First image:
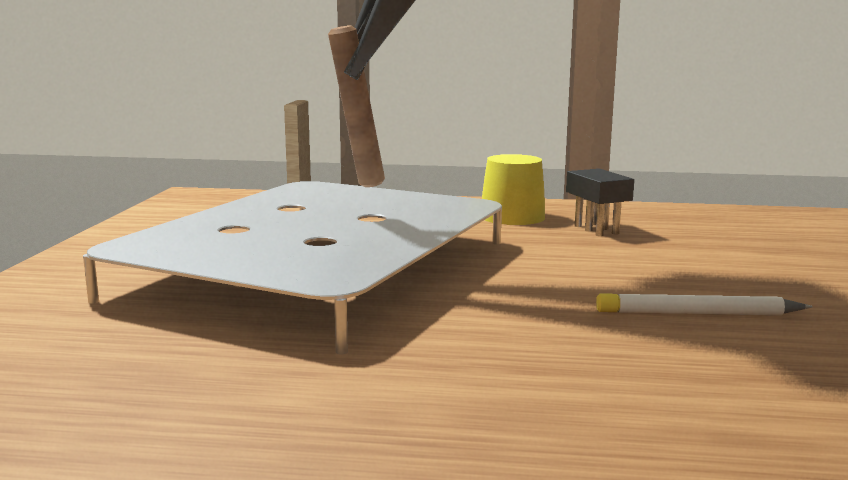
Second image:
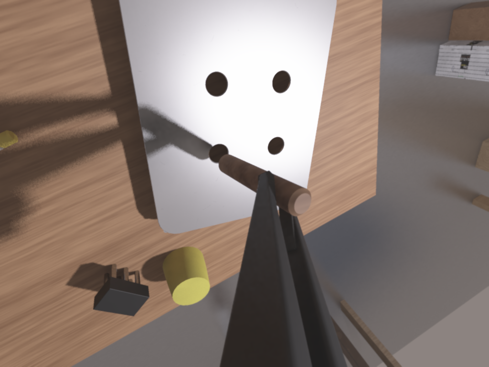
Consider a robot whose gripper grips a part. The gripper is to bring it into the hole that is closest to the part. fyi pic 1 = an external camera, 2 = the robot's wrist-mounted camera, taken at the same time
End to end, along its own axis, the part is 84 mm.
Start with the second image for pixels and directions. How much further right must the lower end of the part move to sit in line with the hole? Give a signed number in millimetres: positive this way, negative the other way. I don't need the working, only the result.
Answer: 0
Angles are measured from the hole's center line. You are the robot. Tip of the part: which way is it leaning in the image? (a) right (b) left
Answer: b
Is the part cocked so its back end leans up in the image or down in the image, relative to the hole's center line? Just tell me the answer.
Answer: up
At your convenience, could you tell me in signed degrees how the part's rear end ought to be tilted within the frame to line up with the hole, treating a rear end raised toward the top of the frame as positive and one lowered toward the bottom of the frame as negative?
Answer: -8°
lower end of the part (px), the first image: (372, 184)
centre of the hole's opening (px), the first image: (372, 217)
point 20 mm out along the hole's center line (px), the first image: (371, 181)
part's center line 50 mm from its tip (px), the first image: (354, 93)
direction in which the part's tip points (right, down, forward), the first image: [0.17, 0.92, 0.34]
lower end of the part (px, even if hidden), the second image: (226, 163)
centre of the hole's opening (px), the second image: (218, 153)
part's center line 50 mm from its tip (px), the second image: (263, 182)
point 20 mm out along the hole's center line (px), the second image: (227, 163)
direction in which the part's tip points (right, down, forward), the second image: [-0.50, -0.30, 0.82]
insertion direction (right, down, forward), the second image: [-0.39, -0.45, 0.80]
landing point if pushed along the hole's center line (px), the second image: (218, 154)
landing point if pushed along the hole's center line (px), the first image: (372, 217)
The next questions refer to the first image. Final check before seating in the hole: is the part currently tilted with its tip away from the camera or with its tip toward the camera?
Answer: It is tilted with its tip 4° away from the camera.
